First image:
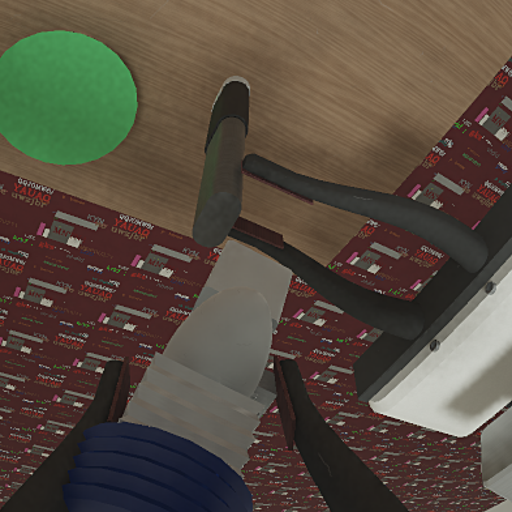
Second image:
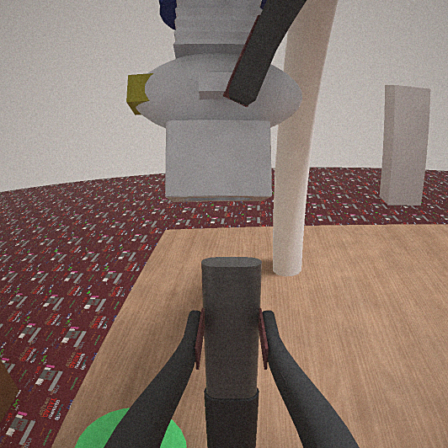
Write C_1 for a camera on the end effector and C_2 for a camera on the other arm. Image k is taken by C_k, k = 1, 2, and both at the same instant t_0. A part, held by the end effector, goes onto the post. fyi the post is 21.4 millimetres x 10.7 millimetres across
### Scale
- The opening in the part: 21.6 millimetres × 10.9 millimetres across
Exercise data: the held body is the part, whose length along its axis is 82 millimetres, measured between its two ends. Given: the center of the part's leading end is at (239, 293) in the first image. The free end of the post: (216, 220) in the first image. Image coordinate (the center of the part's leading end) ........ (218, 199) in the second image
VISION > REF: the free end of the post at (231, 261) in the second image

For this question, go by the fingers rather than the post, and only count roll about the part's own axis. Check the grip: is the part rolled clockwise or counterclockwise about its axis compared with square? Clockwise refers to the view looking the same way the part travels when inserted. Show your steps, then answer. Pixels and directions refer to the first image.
Across its leading end, its midline runs from (208, 278) to (270, 309)
Square in the fingers, that would run from (206, 288) to (274, 299)
So it's rolled about 21° clockwise
Final answer: Clockwise
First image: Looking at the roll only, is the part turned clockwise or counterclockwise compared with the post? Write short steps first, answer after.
Across its leading end, its midline runs from (208, 278) to (270, 309)
Matched to the post, that would run from (209, 276) to (269, 311)
So it's rolled about 4° counterclockwise
Final answer: Counterclockwise
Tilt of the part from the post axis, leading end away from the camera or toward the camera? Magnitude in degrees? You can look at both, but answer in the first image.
Away, 4°
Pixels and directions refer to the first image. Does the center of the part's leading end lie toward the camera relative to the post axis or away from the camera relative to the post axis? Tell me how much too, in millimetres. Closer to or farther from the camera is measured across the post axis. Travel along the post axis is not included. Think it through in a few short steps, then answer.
The first image: leading end at (239, 293), post at (216, 220)
The second image: leading end at (218, 199), post at (231, 261)
Let g be the gap along the axis, d the offset away from the first image's camera, and s the offset to the right in the first image
s ≈ 8.6 mm
In the first image it looks 19.4 mm out along the axis: 0.55 g + 0.83 d - 0.04 s = 19.4
In the second image it looks 19.0 mm out along the axis: 0.95 g - 0.12 d - 0.3 s = 19.0
Solving: g = 23.7 mm, d = 8.1 mm
Final answer: Away, 8.1 mm
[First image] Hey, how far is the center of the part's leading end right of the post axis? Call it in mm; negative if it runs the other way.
8.6
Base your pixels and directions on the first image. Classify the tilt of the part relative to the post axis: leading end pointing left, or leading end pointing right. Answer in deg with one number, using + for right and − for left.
12
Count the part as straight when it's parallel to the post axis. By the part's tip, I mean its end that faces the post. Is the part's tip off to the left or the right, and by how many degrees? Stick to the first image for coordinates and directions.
The right, 12°
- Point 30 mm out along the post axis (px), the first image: (208, 284)
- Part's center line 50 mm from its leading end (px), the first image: (183, 428)
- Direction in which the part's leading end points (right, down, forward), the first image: [0.27, -0.52, 0.81]
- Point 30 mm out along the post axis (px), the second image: (231, 175)
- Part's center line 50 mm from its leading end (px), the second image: (217, 51)
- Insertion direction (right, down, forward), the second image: [0.00, 0.96, 0.30]
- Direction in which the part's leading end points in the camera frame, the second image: [0.01, 1.00, 0.08]
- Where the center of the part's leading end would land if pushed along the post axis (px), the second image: (218, 272)
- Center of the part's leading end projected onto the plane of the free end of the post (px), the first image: (242, 243)
